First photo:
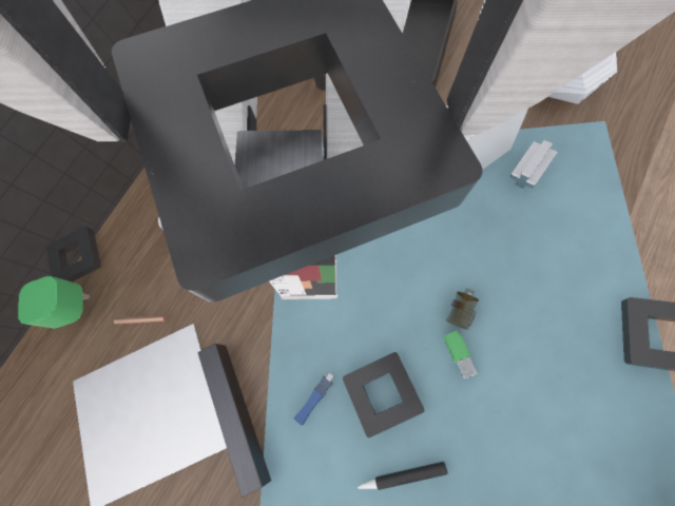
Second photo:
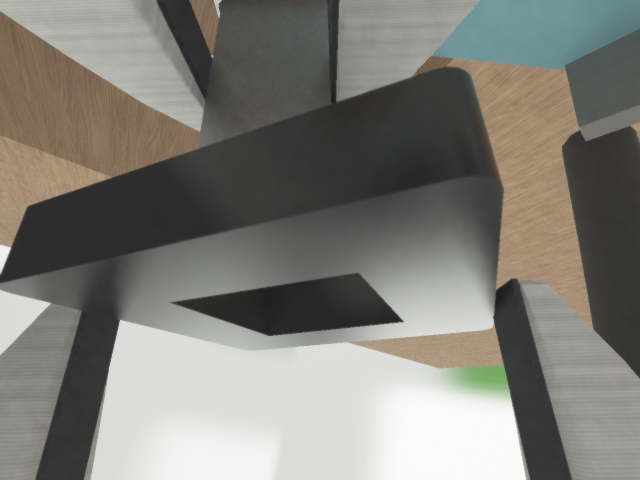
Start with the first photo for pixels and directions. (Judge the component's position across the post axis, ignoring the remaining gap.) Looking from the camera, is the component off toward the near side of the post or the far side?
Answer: Near side

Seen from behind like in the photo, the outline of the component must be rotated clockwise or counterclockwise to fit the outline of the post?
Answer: clockwise

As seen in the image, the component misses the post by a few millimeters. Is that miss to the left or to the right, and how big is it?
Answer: To the right, 5 mm

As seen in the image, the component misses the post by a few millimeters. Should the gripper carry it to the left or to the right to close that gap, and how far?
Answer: To the left, 5 mm

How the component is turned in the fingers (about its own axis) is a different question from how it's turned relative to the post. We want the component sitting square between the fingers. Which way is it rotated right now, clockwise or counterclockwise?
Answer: Right now it's rotated counterclockwise, by 21°.

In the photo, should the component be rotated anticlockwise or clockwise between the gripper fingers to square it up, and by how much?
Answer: It should be rotated 21° clockwise between the fingers.
